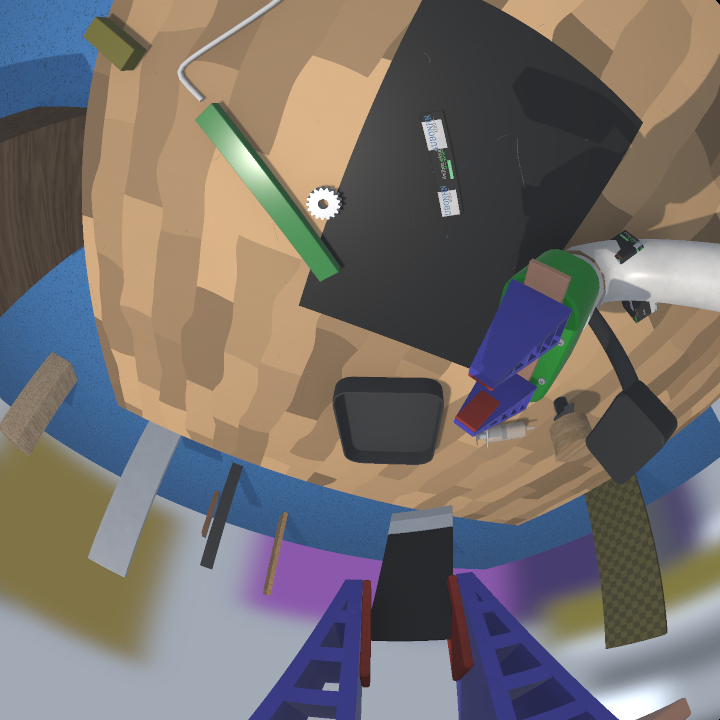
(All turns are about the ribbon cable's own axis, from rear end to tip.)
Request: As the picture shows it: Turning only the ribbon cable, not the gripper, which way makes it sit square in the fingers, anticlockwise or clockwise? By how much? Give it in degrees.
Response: Clockwise, 17°
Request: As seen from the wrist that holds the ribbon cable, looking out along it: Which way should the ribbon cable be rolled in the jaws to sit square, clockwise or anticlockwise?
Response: Clockwise
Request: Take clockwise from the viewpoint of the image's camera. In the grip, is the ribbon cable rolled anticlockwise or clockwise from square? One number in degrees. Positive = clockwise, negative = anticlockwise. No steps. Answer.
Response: -17
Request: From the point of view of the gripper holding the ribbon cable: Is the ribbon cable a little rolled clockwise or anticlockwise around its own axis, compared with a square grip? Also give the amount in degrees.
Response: Anticlockwise, 17°
